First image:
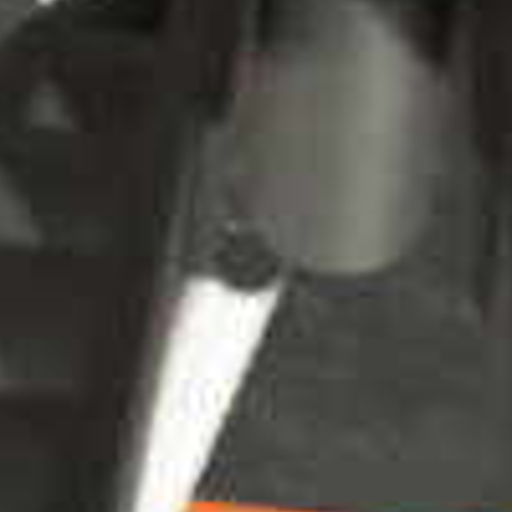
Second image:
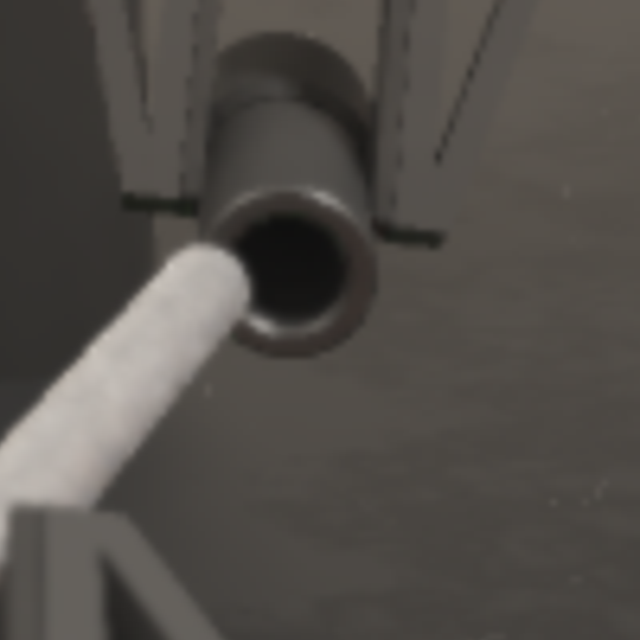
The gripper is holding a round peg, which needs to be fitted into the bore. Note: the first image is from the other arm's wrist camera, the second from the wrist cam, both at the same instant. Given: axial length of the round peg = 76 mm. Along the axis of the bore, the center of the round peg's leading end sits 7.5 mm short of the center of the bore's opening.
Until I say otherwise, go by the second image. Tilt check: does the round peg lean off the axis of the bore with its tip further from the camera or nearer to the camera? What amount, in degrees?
2° further
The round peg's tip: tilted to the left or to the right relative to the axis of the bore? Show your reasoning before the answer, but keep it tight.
Tip at [206, 287]
50 mm back along its center line: [19, 505]
If it were straight, that would be at [198, 545]
The difference has a component of 179.3 px to the left
At about 17.63 px/mm, that's 179.3 / 17.63 = 10.2 mm
Its back end leans asin(10.2 / 50) = 12° that way, so its tip points to the right
=> Right
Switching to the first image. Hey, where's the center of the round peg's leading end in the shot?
[244, 260]
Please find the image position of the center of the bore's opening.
[334, 197]
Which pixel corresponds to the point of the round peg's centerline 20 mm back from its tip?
[176, 422]
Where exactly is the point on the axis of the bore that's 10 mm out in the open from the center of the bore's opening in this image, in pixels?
[324, 289]
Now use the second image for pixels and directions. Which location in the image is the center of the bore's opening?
[287, 273]
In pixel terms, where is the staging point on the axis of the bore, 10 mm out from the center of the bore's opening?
[289, 314]
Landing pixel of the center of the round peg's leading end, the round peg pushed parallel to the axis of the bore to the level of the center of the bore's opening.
[207, 258]
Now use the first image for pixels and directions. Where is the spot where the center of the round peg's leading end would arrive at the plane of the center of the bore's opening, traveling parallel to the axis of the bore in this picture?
[250, 191]
